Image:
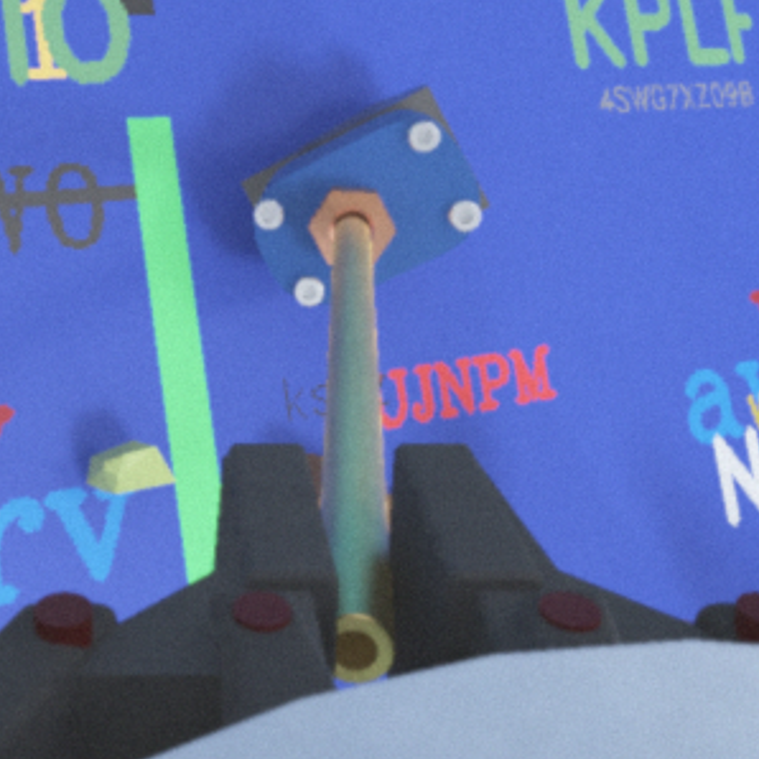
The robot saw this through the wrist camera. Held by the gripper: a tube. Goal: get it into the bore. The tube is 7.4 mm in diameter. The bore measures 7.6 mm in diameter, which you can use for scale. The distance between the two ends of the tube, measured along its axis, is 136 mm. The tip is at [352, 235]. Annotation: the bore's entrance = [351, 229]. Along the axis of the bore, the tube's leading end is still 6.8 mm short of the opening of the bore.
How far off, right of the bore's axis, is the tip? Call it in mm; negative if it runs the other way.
0
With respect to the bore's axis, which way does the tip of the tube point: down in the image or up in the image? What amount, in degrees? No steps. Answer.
6° up
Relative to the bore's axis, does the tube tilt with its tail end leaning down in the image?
yes
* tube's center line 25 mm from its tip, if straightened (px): [352, 260]
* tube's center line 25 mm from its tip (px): [352, 274]
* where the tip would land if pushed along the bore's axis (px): [351, 229]
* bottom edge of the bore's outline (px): [351, 247]
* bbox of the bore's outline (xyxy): [333, 211, 370, 247]
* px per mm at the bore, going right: 4.9
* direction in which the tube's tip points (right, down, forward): [0.16, -0.24, 0.96]
